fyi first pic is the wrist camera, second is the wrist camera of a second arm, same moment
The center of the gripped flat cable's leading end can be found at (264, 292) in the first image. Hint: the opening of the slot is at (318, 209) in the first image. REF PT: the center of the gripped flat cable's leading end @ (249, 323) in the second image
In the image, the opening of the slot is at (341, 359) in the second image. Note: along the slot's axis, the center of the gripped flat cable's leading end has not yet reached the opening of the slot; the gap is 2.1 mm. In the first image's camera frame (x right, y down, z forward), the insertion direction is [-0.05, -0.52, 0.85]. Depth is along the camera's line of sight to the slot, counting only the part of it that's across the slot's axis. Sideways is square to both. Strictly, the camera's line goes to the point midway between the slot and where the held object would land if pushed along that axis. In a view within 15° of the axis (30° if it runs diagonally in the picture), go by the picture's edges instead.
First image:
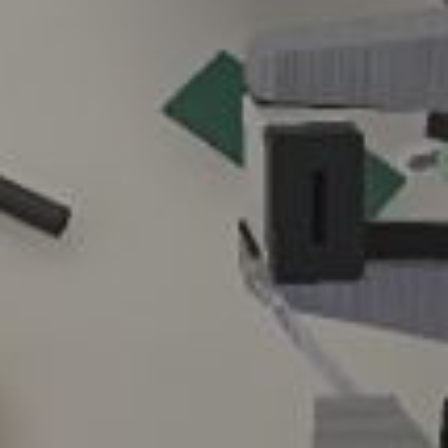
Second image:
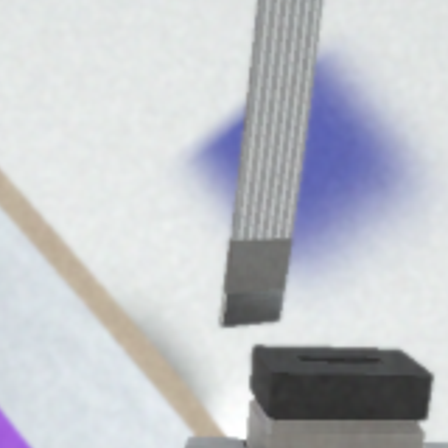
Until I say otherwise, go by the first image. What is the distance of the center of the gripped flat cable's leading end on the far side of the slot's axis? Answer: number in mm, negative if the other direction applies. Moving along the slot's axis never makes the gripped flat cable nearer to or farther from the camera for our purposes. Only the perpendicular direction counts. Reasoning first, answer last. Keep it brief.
The first image: tip at (264, 292), slot at (318, 209)
The second image: tip at (249, 323), slot at (341, 359)
Let g be the gap along the axis, d the offset away from the first image's camera, and s the offset to the right in the first image
s ≈ -9.9 mm
In the first image it looks 4.6 mm out along the axis: 0.35 g + 0.93 d + 0.09 s = 4.6
In the second image it looks 2.9 mm out along the axis: 0.96 g - 0.19 d - 0.19 s = 2.9
Solving: g = 2.1 mm, d = 5.1 mm
So: 5.1
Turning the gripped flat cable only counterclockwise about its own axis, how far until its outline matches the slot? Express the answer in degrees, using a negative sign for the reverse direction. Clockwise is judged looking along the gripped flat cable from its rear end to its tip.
-27
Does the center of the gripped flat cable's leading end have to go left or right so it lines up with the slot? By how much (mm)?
9.9 mm right
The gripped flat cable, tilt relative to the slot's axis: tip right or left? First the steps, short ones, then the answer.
Tip at (264, 292)
30 mm back along its center line: (344, 387)
If it were straight, that would be at (313, 408)
The difference has a component of 37.2 px right
At about 10.73 px/mm, that's 37.2 / 10.73 = 3.5 mm
Its rear end leans asin(3.5 / 30) = 7° that way, so its tip points left
So: left
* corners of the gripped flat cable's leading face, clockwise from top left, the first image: (244, 264), (250, 260), (284, 319), (277, 323)
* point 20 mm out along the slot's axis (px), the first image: (357, 269)
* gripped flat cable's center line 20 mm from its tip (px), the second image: (273, 148)
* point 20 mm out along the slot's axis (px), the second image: (356, 174)
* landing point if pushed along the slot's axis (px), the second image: (248, 341)
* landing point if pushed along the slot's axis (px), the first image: (261, 285)
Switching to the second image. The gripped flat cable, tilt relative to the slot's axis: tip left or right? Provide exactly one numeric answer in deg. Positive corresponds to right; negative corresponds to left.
-5
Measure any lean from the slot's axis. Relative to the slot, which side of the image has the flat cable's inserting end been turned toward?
Left
